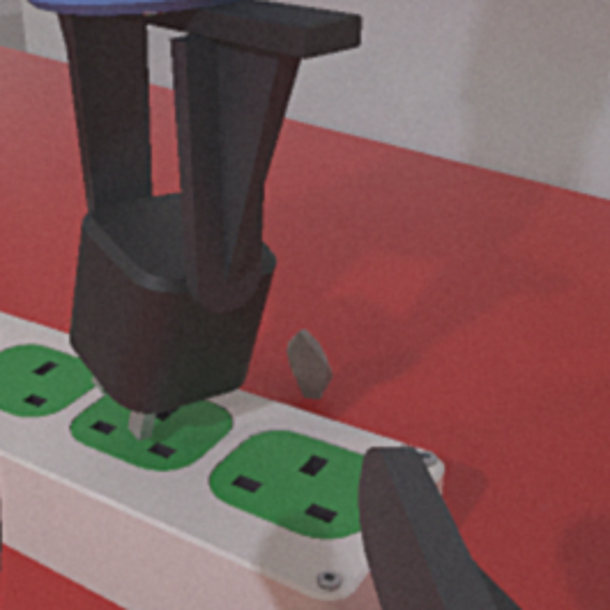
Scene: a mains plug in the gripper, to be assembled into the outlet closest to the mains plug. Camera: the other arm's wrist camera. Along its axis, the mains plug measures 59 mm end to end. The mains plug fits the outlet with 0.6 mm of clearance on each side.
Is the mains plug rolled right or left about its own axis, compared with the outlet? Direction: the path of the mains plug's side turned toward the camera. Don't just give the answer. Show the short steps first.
Across its tip, its midline runs from x=114, y=411 to x=180, y=393
Matched to the outlet, that would run from x=124, y=420 to x=170, y=385
So it's rolled about 22° left
=> left
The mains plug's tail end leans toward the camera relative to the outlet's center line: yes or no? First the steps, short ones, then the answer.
If it were straight, the mains plug would be seen about 57° from end-on
It's seen about 50° from end-on
Its tail end leans 57 - 50 = 7° toward the camera, so its tip points away from the camera
=> yes
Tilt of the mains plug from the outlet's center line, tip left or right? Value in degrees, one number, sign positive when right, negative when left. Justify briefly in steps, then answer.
Tip at x=147, y=402
50 mm back along its center line: x=174, y=260
If it were straight, that would be at x=137, y=248
The difference has a component of 35.4 px right
At about 3.71 px/mm, that's 35.4 / 3.71 = 9.5 mm
Its tail end leans asin(9.5 / 50) = 11° that way, so its tip points left
=> -11
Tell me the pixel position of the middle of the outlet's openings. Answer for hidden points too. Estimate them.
x=150, y=423
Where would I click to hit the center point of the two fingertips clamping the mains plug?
x=170, y=273
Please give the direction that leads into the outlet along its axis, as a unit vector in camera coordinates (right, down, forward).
[0.09, 0.87, 0.48]
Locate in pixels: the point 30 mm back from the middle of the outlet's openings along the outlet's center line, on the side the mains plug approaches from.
x=145, y=336
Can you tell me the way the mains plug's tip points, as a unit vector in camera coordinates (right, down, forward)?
[-0.10, 0.79, 0.60]
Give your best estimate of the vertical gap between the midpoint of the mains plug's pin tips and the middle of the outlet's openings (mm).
7.6 mm
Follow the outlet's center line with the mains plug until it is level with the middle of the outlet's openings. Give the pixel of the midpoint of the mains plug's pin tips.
x=149, y=423
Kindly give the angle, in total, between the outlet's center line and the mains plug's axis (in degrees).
14°
